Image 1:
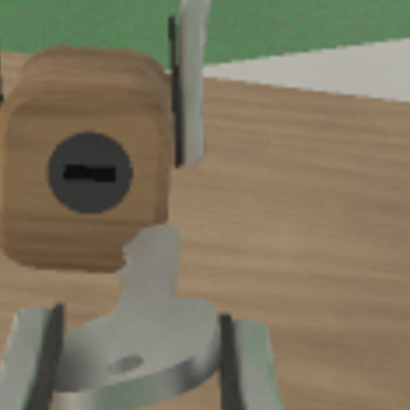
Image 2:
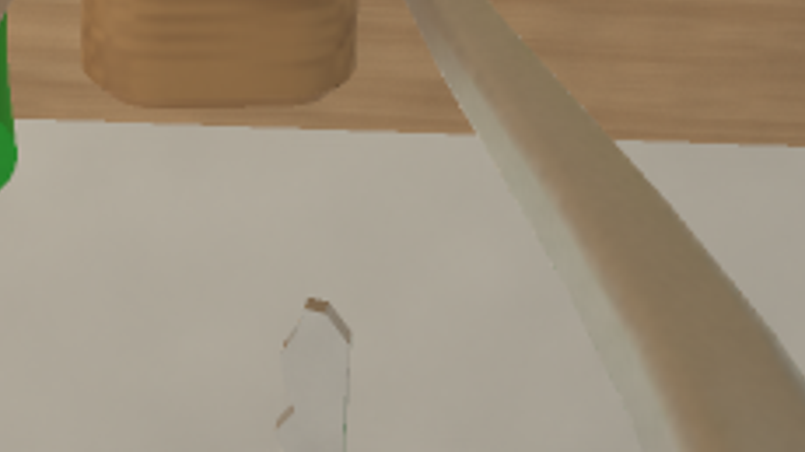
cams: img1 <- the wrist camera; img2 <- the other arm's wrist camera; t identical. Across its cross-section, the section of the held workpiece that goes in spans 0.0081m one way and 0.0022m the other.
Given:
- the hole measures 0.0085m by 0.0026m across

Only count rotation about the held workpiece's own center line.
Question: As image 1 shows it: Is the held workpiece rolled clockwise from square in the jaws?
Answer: no
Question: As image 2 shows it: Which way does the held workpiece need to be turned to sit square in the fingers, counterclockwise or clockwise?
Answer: counterclockwise
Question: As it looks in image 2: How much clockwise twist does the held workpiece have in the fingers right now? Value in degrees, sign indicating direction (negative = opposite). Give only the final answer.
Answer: +20
